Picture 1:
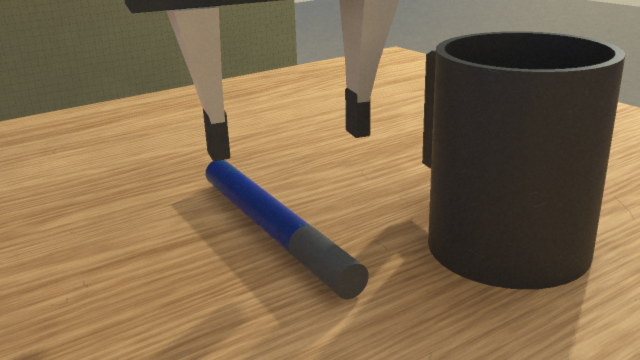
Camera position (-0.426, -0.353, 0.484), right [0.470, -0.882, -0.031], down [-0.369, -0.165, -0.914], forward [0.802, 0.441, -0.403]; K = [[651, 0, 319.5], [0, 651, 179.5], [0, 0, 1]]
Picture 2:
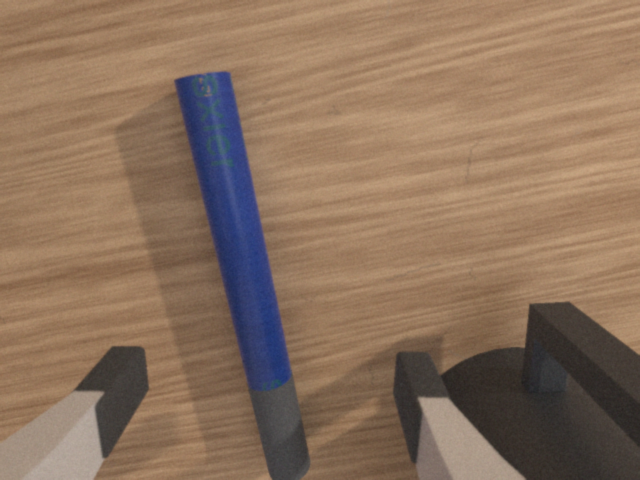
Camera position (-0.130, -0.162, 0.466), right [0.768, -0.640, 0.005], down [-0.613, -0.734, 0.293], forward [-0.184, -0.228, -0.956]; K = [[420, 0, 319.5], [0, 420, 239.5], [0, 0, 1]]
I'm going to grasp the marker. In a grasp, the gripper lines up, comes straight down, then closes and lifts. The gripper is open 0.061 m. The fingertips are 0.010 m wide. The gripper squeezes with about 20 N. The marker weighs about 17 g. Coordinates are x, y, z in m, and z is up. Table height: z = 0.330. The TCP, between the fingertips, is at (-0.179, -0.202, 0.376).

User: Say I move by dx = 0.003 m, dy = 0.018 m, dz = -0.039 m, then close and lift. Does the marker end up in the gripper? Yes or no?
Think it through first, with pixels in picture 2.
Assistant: Open fingertips: (158, 255) and (346, 260)
Their height above the table: 0.007 m
Way in: clear.
The fingers overlap it by 0.009 m from their tips.
Width at the pads: 0.017 m
Once gripped, the pads press on it about 5° from head-on.
Weight: about 17 g
Center of mass: (252, 300), 0.015 m horizontally from the middle of where it's gripped
The pads can hold that.
Answer: Yes
